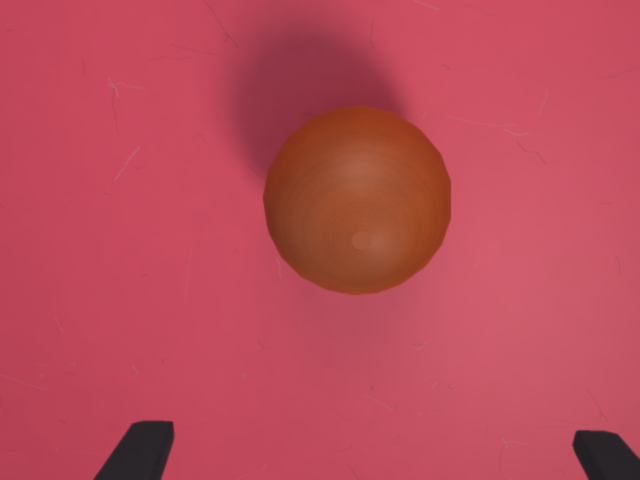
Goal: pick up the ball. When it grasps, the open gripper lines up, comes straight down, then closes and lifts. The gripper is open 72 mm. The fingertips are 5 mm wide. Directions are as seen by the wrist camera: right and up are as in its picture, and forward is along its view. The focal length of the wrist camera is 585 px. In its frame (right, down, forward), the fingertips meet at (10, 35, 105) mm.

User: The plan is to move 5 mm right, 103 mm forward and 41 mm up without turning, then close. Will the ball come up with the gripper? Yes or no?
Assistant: No
